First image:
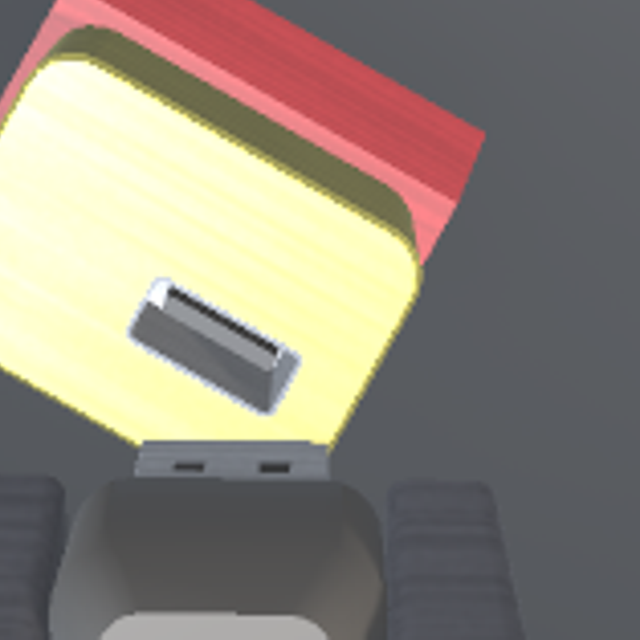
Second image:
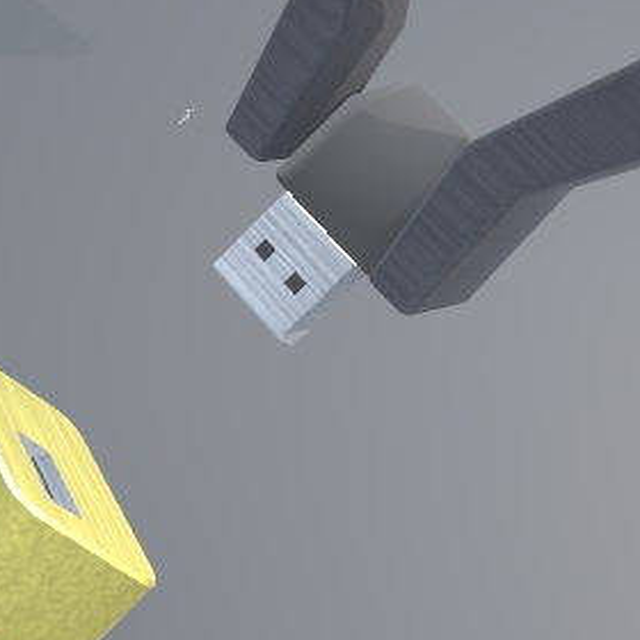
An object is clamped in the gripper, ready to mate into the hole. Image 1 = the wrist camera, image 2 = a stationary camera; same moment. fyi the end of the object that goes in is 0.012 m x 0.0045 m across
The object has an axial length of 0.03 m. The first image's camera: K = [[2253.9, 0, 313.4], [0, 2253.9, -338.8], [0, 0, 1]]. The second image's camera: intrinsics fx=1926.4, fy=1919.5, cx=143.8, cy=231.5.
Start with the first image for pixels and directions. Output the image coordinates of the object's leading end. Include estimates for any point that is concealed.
(234, 474)

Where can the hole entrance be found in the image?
(213, 346)

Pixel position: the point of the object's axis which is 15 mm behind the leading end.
(225, 558)

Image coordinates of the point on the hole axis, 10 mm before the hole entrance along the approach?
(206, 384)

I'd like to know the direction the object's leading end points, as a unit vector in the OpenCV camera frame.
[0.00, 0.04, 1.00]

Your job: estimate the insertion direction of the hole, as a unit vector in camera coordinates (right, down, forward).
[0.01, 0.03, 1.00]

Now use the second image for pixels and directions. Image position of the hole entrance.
(48, 474)

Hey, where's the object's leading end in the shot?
(250, 307)

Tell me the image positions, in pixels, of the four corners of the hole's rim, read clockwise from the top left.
(18, 433), (47, 452), (80, 517), (49, 497)

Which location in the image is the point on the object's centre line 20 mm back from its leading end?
(380, 179)

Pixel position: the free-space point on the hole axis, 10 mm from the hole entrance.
(109, 413)

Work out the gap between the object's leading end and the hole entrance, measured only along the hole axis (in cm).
2.99

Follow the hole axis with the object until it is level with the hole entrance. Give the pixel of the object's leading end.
(64, 493)

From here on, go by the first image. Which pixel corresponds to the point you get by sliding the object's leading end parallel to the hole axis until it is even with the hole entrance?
(250, 345)

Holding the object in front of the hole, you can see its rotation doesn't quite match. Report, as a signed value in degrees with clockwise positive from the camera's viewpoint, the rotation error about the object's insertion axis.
-28.8 degrees

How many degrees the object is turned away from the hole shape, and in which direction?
28.8° counterclockwise

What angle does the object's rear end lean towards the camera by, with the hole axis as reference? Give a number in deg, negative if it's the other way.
0.7

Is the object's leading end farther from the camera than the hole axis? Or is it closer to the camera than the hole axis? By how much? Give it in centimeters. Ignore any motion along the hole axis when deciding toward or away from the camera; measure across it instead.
0.05 cm closer

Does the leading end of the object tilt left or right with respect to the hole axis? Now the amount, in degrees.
0.2 degrees left

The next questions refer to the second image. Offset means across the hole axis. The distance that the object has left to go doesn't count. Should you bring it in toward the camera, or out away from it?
Out away from it

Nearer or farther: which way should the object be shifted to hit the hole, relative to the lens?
Farther
